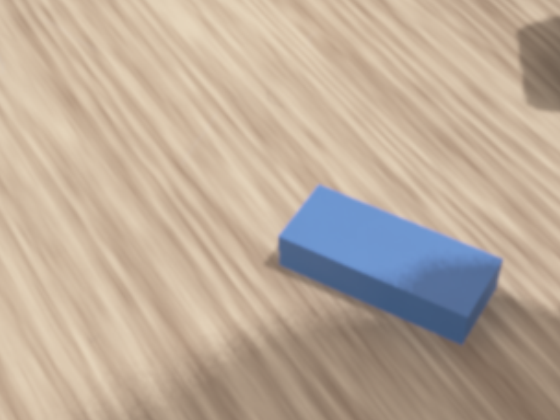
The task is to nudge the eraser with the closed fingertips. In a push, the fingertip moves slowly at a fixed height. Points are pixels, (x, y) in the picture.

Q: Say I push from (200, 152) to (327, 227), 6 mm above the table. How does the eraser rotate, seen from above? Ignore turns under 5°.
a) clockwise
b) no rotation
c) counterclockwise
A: b
